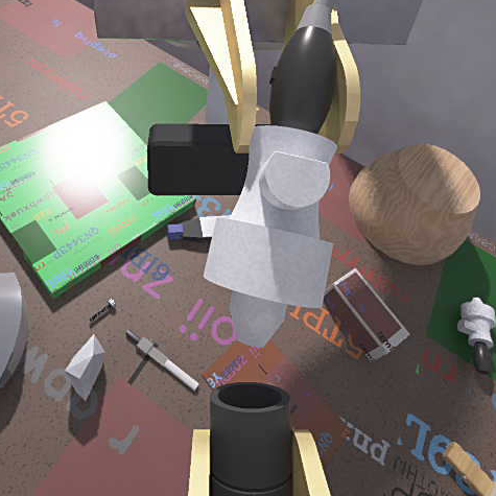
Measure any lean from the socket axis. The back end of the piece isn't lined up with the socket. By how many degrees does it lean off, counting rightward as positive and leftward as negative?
+13°
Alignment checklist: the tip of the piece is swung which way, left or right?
left
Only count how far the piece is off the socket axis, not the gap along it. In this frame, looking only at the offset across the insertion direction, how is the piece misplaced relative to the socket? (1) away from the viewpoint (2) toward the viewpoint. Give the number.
1
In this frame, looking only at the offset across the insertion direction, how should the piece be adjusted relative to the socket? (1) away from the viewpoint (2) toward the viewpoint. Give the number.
2
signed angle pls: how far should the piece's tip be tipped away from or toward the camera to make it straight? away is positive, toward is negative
+2°
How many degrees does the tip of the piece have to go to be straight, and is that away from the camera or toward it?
2°, away from the camera
